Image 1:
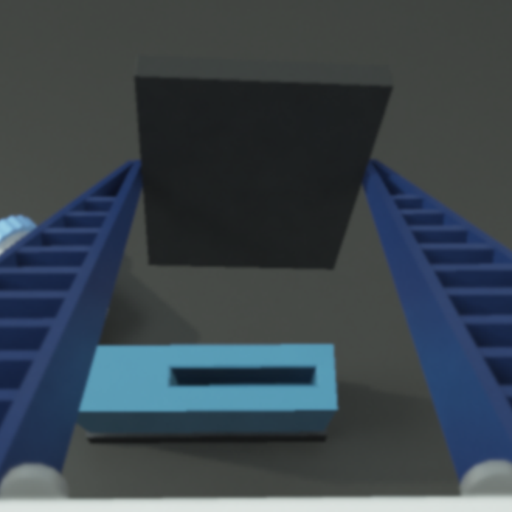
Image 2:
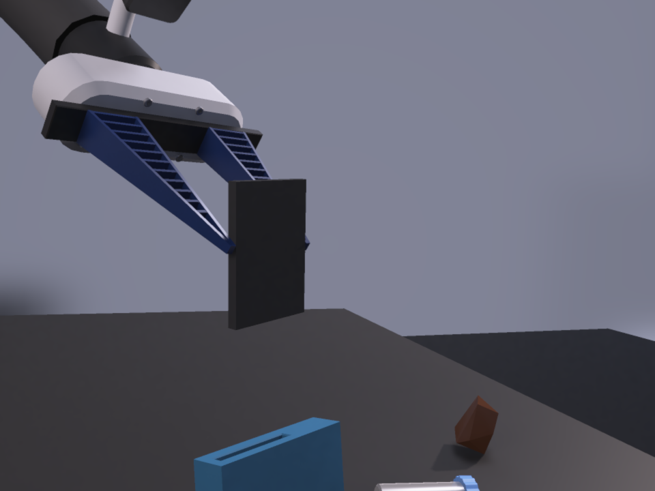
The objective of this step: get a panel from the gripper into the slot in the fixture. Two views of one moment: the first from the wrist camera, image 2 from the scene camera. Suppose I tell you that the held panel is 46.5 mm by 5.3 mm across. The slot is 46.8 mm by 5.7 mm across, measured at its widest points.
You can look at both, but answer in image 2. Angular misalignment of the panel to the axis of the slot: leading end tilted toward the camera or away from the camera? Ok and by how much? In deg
Away, 10°

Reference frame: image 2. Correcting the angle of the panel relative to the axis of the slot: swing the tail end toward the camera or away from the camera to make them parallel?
Away

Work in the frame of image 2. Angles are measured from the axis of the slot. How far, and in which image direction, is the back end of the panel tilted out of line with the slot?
4° to the right

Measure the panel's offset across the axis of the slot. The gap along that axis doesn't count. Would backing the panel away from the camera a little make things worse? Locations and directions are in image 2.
No

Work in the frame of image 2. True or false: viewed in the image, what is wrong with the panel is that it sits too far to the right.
True

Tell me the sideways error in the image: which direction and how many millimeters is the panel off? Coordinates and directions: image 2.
Right, 10.9 mm

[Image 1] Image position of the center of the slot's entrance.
(243,376)

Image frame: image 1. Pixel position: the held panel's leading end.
(241,258)

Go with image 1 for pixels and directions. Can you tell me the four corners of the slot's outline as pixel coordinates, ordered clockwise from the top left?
(170,367), (316,366), (317,384), (169,385)

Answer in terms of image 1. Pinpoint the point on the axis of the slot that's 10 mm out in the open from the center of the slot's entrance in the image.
(243,369)

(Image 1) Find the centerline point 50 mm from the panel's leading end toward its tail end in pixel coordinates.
(257,133)

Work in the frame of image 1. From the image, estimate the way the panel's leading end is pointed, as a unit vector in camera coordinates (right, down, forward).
[-0.07, 0.63, 0.78]

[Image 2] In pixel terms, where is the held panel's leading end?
(268,319)

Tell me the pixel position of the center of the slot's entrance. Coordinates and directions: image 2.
(253,446)

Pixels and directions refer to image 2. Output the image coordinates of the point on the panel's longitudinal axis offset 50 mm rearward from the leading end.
(269,217)

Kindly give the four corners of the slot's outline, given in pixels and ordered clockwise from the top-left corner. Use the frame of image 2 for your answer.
(213,458), (281,433), (289,435), (220,460)

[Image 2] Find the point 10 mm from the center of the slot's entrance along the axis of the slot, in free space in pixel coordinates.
(252,426)

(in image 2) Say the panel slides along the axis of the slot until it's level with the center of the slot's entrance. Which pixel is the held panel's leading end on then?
(275,450)

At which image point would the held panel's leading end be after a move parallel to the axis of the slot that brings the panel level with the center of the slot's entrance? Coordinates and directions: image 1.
(243,326)
